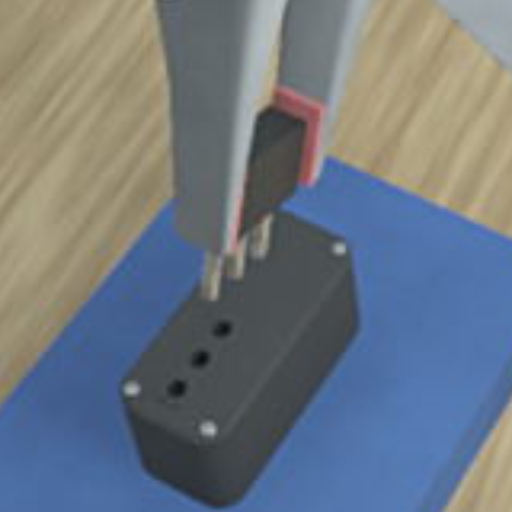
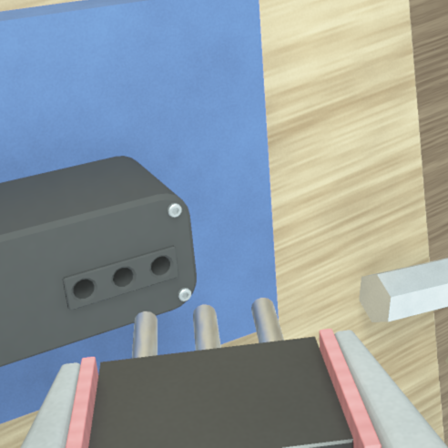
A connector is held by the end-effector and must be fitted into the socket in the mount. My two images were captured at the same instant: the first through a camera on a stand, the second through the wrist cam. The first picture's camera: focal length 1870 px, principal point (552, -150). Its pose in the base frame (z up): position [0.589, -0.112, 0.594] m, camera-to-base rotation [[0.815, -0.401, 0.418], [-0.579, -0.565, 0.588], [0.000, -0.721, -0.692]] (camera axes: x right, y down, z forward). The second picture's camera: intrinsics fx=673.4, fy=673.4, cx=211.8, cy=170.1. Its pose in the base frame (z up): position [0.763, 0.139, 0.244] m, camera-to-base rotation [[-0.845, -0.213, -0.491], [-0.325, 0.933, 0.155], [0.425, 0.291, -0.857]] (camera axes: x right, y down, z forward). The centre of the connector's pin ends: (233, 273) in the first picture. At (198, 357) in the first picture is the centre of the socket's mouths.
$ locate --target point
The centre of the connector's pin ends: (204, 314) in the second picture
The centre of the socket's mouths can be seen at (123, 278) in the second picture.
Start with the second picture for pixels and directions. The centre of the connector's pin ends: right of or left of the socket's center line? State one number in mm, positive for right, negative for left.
-2.2
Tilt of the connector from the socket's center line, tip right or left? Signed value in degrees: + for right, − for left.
21
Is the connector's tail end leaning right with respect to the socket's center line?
no
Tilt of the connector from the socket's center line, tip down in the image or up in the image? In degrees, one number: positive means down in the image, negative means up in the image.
-1
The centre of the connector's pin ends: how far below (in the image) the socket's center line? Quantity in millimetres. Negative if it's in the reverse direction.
-22.0
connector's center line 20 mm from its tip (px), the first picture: (241, 217)
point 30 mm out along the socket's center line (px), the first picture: (185, 304)
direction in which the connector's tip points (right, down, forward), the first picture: [-0.18, 0.89, 0.42]
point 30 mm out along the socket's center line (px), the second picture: (160, 328)
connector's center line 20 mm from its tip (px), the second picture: (211, 375)
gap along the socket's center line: 62.4 mm
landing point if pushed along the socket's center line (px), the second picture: (113, 210)
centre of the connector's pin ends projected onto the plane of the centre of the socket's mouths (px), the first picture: (257, 387)
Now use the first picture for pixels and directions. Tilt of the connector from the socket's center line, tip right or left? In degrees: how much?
16° left
